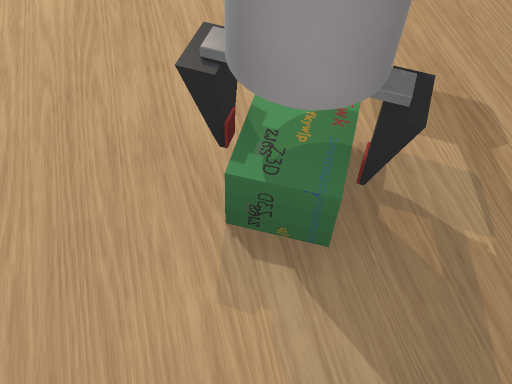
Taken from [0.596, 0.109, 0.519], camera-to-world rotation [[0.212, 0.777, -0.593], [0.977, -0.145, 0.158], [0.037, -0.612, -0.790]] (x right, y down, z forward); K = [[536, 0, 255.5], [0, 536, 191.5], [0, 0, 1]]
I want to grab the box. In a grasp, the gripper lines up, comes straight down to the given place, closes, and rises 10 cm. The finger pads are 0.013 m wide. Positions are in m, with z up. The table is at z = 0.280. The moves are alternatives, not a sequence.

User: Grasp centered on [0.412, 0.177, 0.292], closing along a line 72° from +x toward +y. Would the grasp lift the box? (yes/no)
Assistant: yes

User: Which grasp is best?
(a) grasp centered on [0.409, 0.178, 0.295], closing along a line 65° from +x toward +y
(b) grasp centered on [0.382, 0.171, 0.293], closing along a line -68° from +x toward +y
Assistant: (a)

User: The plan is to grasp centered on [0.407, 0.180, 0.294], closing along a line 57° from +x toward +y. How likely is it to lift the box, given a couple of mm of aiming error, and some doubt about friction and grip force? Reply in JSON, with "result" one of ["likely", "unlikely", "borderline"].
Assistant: {"result": "likely"}

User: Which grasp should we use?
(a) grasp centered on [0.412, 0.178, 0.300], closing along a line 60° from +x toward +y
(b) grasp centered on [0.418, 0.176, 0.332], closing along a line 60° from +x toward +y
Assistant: (a)

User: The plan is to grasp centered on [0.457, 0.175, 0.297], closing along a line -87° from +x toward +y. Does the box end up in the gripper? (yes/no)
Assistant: no
